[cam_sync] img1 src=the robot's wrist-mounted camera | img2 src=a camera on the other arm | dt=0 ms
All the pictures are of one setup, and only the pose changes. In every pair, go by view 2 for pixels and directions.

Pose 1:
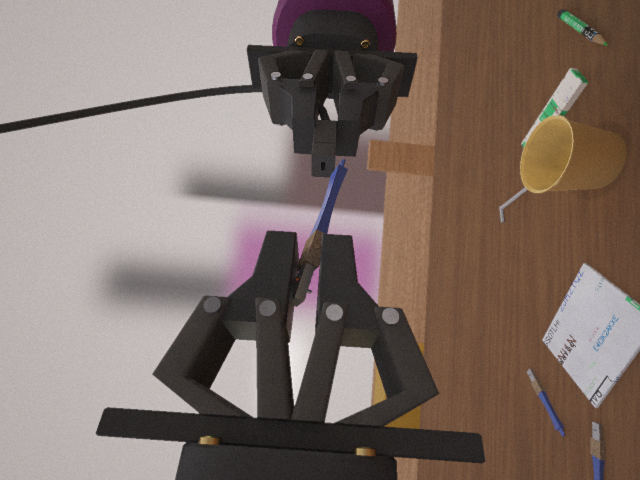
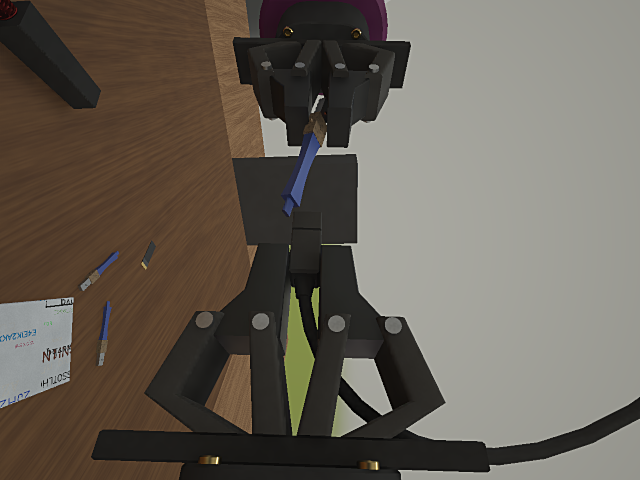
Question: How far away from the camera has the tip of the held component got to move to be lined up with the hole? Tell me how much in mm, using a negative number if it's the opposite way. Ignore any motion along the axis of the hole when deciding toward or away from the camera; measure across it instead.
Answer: +2.9
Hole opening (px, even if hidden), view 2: (308, 222)
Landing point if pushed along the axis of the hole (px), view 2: (285, 215)
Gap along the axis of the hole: 0.9 mm

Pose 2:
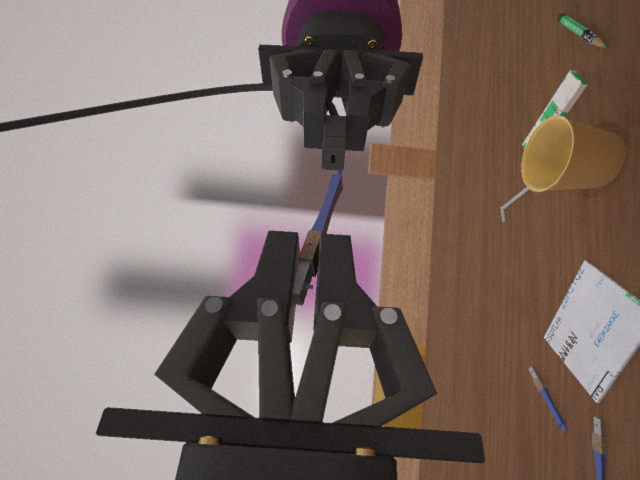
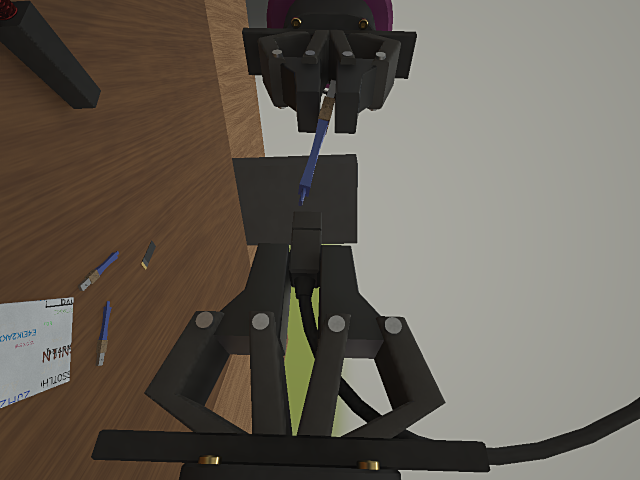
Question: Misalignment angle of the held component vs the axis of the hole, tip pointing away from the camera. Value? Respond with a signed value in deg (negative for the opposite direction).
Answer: +7
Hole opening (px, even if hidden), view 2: (308, 222)
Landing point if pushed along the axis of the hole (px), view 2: (298, 221)
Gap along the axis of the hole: 8.8 mm
